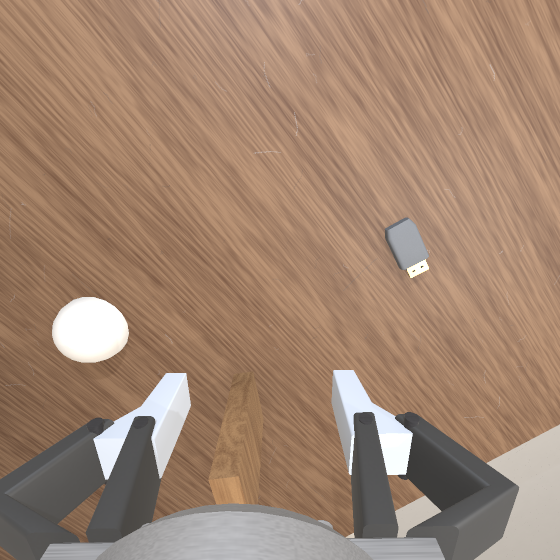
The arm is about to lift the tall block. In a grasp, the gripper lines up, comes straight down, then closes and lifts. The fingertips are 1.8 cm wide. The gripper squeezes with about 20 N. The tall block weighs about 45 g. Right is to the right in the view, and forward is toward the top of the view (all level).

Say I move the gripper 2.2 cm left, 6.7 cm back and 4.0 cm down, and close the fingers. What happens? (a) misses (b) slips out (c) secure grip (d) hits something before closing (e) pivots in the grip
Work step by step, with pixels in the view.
Open fingertips: [184, 433] and [281, 431]
Their height above the table: 5.8 cm
Way in: clear.
The fingers overlap it by 3.2 cm from their tips.
Width at the pads: 1.8 cm
Once gripped, the pads press on it about 5° from head-on.
Weight: about 45 g
Center of mass: [242, 441], 2.2 cm horizontally from the middle of where it's gripped
The pads can hold that.
Answer: c

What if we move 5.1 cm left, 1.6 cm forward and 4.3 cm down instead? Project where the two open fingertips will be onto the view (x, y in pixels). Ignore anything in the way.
[117, 315] and [229, 313]

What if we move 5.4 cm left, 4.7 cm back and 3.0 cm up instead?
[38, 543] and [199, 540]
